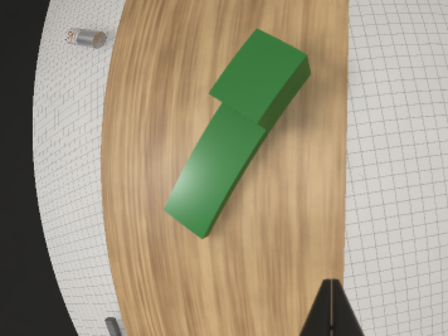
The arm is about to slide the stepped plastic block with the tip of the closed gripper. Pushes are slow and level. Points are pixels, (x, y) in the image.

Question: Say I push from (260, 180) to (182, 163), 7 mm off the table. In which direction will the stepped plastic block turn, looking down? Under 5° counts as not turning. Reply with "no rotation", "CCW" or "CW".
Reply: CW
